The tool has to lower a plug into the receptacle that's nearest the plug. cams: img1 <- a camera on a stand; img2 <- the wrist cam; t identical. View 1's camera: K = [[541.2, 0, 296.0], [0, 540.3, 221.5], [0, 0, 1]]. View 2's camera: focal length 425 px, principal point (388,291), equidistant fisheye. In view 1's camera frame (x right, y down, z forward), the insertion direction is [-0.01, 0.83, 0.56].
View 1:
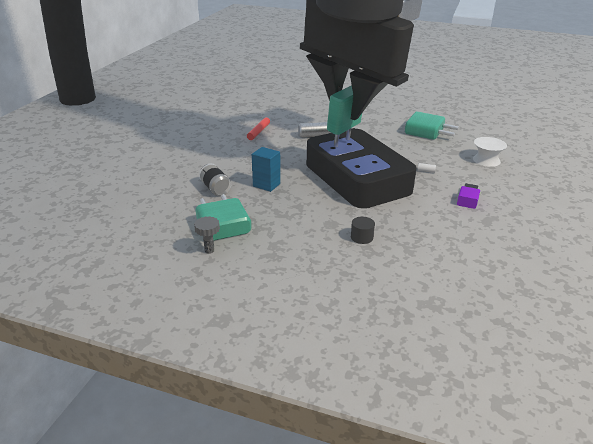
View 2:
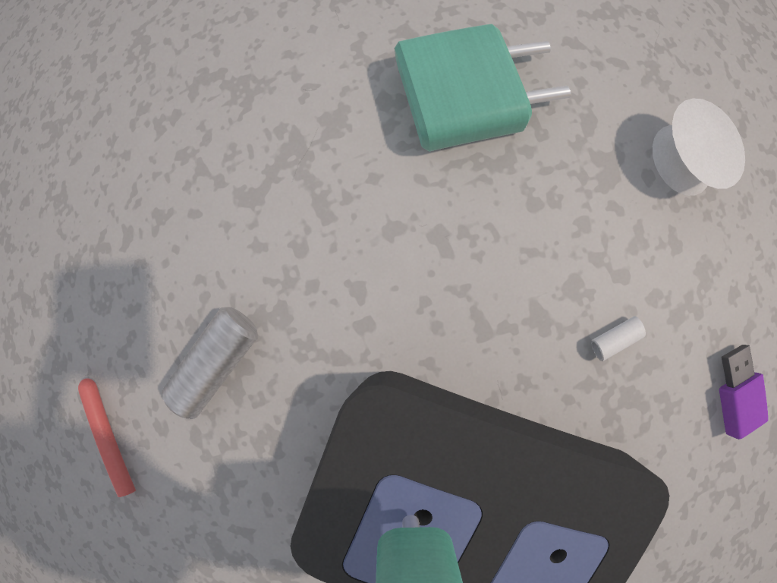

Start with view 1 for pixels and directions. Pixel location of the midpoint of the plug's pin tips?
(341,142)
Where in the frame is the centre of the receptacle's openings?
(341,146)
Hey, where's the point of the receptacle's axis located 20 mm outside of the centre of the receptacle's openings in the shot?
(342,127)
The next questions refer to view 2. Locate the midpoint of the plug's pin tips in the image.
(409,549)
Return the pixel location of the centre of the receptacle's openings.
(410,543)
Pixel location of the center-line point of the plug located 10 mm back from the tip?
(411,570)
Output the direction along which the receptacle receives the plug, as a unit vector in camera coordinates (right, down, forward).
[0.10, 0.04, 0.99]
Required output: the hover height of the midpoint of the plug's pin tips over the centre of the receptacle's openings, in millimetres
3.4 mm
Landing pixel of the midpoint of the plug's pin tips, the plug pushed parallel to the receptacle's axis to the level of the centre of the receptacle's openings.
(410,542)
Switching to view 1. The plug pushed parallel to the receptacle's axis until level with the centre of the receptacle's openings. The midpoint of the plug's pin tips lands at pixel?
(341,146)
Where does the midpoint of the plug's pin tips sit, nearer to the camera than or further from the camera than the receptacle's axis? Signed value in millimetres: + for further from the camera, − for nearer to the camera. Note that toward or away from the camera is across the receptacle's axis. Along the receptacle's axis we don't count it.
0.2
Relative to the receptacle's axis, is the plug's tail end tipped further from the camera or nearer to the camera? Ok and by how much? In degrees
nearer, 5°
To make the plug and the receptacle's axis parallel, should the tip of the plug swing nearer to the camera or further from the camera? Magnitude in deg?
nearer, 5°
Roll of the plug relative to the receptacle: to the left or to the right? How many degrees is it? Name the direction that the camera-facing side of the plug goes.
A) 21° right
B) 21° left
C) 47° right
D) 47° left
A
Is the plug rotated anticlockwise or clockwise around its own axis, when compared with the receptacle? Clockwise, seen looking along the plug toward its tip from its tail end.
anticlockwise
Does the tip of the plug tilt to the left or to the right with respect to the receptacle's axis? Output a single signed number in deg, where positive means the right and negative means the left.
-3
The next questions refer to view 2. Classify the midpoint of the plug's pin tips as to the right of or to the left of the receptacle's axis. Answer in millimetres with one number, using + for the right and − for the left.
0.1
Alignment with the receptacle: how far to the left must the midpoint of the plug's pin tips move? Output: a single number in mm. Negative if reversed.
0.1
